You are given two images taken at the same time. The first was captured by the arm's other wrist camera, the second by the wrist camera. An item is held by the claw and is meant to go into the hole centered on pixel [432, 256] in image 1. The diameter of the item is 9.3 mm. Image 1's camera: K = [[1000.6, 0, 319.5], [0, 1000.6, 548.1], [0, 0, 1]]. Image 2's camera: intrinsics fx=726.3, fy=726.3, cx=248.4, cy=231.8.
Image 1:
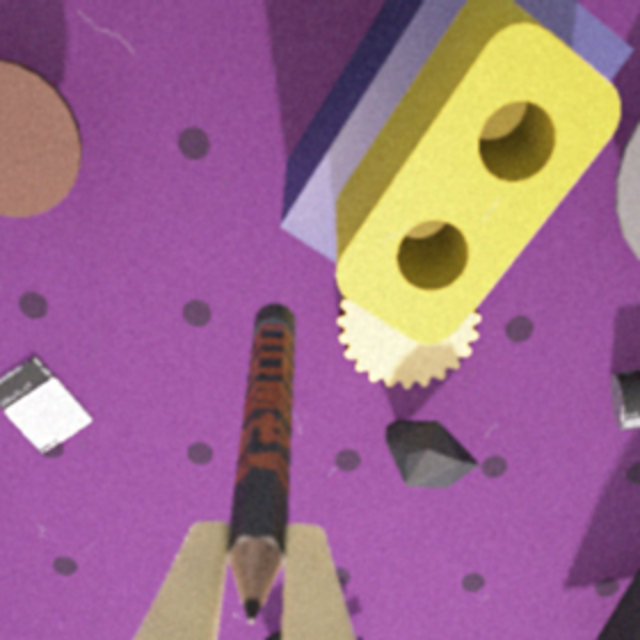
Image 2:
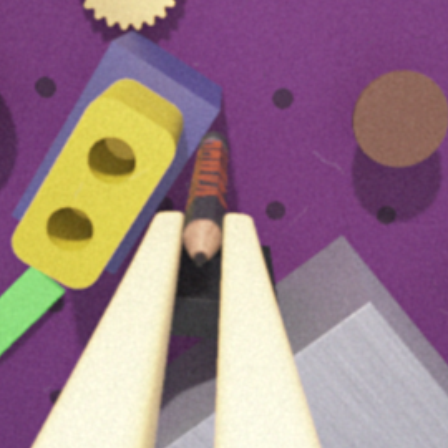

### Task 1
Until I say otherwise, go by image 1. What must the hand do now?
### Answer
Move the item 37 mm to the right and 5 mm nearer to the camera. Then push it straight in.
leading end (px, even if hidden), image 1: [275, 320]
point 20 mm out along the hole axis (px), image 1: [441, 289]
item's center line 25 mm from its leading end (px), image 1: [271, 371]
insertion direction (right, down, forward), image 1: [0.00, -0.59, 0.81]
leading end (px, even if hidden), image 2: [213, 145]
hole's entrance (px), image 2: [111, 160]
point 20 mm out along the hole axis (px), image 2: [101, 175]
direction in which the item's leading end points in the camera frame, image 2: [-0.02, -0.33, 0.94]
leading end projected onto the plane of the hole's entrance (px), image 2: [215, 135]
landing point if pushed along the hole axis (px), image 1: [277, 292]

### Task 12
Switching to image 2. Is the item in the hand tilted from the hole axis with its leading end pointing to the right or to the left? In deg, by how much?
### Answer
0°
